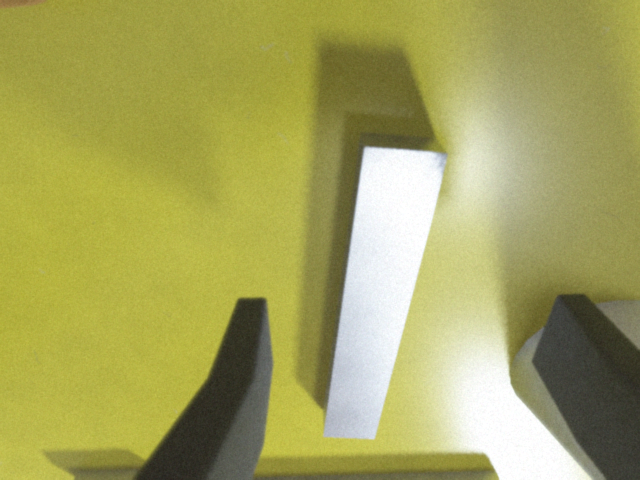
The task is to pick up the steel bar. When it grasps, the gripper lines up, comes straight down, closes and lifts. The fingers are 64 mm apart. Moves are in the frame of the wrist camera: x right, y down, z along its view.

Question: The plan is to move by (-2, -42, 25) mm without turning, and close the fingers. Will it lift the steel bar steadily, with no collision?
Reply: Yes
